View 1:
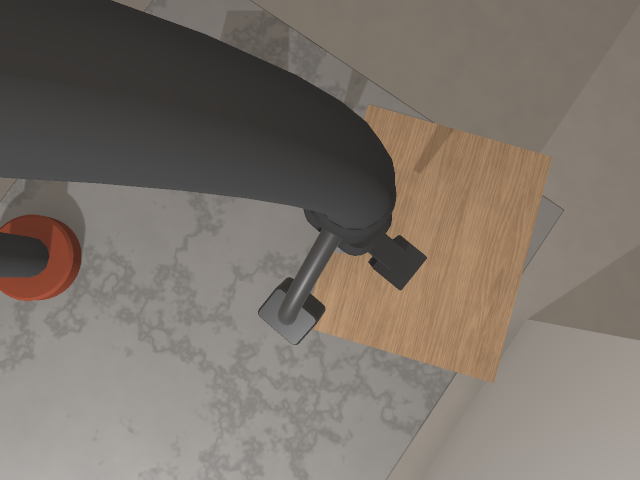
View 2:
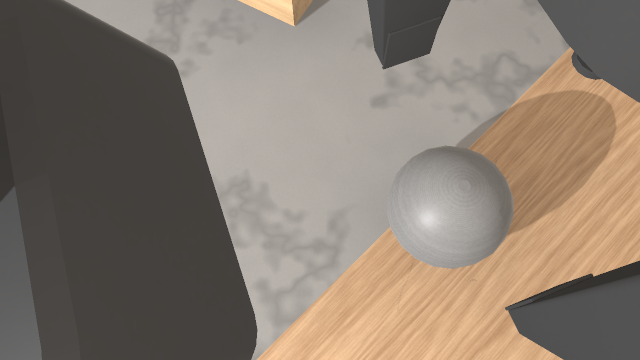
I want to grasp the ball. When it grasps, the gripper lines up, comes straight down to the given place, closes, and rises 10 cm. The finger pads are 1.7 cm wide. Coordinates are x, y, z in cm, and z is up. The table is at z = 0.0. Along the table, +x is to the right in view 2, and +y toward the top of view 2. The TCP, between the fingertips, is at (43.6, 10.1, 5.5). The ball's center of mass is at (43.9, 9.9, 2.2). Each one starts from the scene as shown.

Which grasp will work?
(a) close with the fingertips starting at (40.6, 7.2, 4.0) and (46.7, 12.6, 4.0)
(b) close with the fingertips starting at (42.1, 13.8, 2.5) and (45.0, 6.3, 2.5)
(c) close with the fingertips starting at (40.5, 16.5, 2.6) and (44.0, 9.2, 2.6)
(b)

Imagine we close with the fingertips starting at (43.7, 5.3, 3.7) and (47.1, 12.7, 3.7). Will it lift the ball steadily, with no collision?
No.

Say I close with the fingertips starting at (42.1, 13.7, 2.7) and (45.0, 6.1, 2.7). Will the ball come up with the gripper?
Yes

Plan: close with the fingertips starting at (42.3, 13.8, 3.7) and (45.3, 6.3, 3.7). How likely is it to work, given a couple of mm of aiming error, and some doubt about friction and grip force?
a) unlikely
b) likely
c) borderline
a

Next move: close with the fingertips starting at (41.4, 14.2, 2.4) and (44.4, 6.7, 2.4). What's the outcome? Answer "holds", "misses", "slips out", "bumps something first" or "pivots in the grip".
holds

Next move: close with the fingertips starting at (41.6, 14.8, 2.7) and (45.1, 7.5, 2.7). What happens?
It's held firmly, and lifts cleanly.

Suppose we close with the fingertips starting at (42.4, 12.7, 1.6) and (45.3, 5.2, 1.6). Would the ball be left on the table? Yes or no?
No

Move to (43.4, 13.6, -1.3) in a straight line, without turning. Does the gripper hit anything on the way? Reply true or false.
true

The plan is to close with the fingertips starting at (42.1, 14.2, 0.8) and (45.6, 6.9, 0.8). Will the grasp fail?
No
